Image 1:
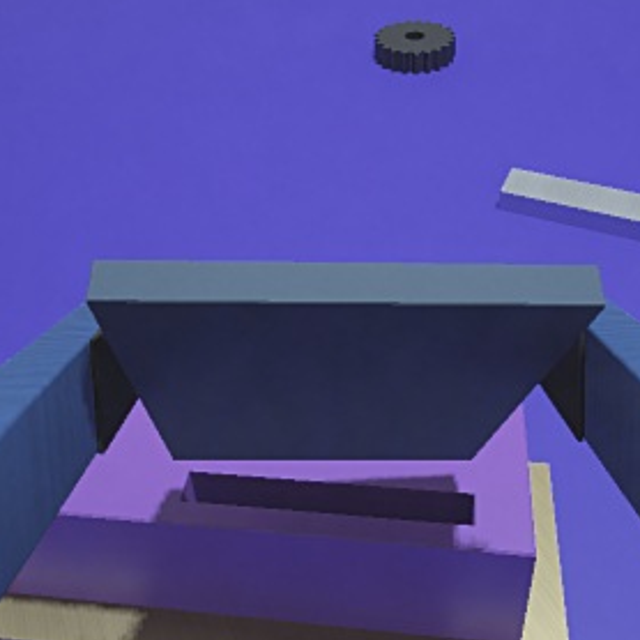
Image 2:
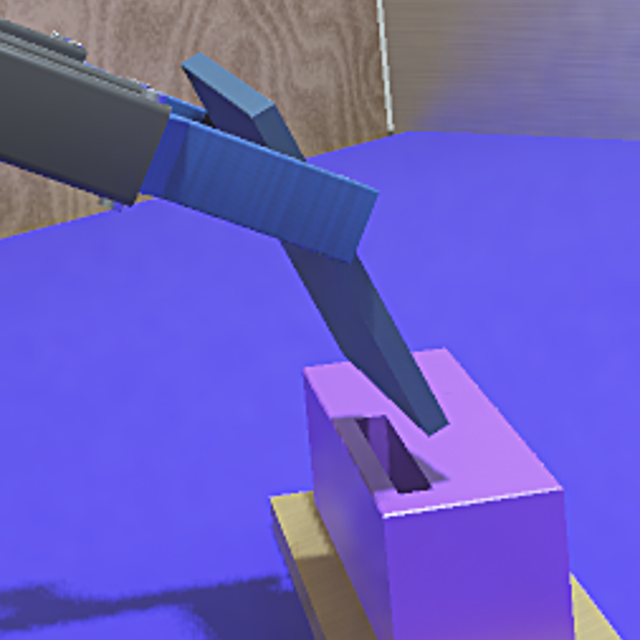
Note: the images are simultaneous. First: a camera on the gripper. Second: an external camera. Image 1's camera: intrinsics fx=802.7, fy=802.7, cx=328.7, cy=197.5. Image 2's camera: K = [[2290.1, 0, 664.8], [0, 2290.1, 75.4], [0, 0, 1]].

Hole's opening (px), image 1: (326, 497)
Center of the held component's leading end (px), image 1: (323, 447)
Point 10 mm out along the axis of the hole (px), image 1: (323, 467)
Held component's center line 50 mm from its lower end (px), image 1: (336, 364)
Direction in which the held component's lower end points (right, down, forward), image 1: [-0.04, 0.51, 0.86]
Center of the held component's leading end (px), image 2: (394, 388)
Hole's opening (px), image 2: (391, 452)
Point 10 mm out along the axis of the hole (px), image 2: (387, 407)
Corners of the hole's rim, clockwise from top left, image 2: (354, 419), (385, 414), (433, 489), (398, 494)
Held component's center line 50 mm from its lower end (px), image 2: (287, 196)
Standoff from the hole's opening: 14 mm
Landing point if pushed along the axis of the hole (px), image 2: (399, 451)
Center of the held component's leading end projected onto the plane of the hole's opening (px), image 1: (327, 489)
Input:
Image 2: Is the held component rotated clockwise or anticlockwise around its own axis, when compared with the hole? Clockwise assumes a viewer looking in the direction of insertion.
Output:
Anticlockwise
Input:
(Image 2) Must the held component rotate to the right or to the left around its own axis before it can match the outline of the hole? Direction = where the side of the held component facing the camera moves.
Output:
Left
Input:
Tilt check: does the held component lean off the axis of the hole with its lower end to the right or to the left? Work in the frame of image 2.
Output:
Right
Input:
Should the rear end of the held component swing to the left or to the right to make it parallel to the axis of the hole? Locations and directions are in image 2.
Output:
Right
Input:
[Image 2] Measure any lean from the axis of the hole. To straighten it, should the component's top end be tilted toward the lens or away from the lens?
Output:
Away from the lens, 11.9 degrees.
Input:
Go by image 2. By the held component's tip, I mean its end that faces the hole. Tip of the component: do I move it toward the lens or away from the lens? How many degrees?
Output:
Toward the lens, 11.9°
